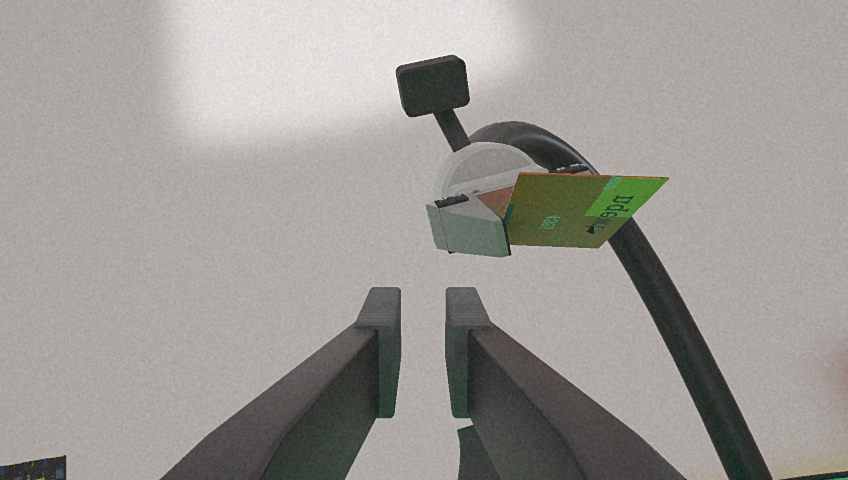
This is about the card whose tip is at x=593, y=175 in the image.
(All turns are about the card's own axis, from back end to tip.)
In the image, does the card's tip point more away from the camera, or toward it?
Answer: Toward
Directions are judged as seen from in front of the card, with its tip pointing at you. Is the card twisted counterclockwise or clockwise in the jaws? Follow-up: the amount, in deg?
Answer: Clockwise, 17.7°
